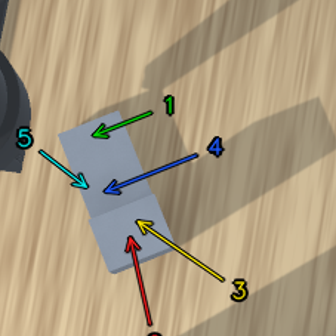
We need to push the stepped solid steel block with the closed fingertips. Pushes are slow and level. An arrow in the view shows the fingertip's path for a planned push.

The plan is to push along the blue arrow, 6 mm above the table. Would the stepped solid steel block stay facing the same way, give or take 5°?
No.

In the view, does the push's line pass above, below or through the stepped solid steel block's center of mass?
Above it

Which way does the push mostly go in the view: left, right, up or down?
left

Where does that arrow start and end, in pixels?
From (196, 155) to (105, 191)
